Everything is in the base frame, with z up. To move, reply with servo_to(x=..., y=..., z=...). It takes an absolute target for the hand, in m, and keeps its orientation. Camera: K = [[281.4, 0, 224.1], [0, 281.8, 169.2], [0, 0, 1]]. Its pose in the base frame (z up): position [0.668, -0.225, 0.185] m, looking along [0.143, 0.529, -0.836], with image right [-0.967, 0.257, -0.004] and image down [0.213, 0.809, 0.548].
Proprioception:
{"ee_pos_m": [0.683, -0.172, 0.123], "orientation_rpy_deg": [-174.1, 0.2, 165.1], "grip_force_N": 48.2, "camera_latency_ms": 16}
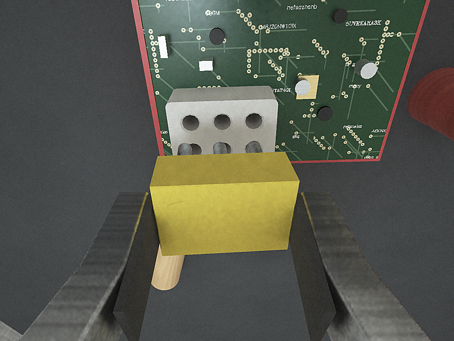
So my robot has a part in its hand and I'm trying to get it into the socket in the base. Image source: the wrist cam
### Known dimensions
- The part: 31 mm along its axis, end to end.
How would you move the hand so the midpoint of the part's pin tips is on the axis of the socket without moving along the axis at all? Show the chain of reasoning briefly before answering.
Now at [0.683, -0.172, 0.123]
Move by [-0.002, -0.003, 0.000]
x: 0.683 - 0.002 = 0.681
y: -0.172 - 0.003 = -0.175
z: 0.123 + 0.000 = 0.123
=> servo_to(x=0.681, y=-0.175, z=0.123)
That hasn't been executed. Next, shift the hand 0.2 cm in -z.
servo_to(x=0.683, y=-0.172, z=0.121)
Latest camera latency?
16 ms
